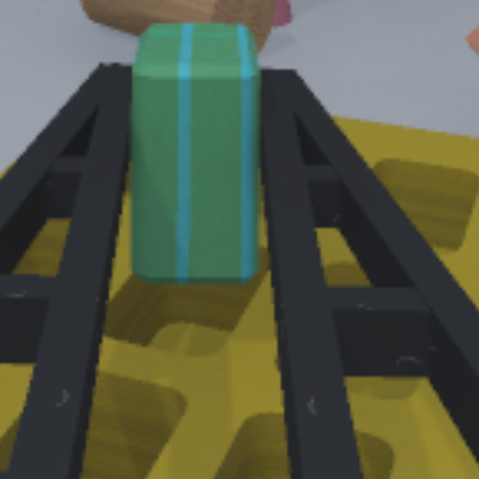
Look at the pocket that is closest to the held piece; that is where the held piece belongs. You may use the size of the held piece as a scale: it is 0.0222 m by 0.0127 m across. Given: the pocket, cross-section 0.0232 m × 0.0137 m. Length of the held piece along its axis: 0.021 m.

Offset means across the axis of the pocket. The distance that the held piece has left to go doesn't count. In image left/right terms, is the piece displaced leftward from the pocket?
No

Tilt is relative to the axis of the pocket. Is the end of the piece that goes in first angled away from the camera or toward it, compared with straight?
toward

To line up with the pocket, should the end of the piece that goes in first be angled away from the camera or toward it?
away

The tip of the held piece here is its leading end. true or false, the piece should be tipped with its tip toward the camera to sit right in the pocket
false

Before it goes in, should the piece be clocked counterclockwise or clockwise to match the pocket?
clockwise

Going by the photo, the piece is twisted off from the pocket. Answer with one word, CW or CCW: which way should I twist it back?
CW

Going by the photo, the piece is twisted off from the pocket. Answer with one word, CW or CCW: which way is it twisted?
CCW

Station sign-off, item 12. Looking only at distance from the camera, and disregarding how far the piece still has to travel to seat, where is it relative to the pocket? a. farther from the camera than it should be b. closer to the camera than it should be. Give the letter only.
b

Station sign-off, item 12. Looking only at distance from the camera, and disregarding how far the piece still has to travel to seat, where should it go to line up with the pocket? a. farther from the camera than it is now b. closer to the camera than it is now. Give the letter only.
a

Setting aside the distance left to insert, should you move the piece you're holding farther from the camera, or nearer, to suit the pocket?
Farther
